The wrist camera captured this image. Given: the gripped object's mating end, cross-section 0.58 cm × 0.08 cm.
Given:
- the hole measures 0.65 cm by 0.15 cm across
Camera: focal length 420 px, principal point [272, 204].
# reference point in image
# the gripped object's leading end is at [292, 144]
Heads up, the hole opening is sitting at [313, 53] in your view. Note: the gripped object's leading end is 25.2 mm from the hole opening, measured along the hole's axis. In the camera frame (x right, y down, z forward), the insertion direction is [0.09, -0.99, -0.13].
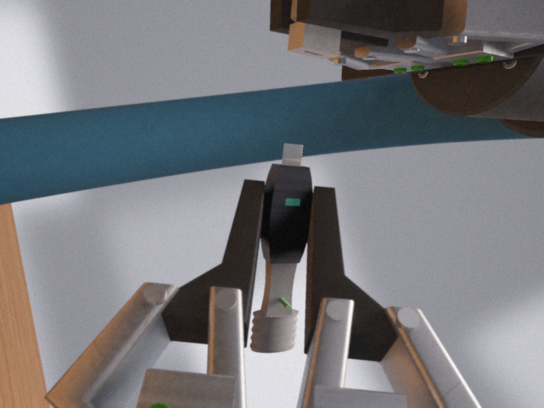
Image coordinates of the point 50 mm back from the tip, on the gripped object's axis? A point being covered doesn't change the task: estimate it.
[275, 315]

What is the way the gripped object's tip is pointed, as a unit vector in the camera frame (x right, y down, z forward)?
[0.09, -0.99, -0.14]

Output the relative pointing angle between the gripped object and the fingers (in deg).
48°

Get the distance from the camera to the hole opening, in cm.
12.4 cm

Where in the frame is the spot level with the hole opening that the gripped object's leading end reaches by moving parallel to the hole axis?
[302, 49]

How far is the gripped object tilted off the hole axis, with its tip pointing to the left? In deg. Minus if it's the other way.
0

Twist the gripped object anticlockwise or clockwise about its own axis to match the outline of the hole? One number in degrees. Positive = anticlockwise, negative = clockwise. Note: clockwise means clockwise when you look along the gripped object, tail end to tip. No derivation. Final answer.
-11

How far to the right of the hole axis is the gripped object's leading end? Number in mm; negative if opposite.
-3.0

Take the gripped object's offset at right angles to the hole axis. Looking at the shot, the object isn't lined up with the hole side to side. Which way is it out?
Left

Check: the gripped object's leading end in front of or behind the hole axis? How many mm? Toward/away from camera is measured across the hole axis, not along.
In front, 3.2 mm

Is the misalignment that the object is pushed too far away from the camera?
No
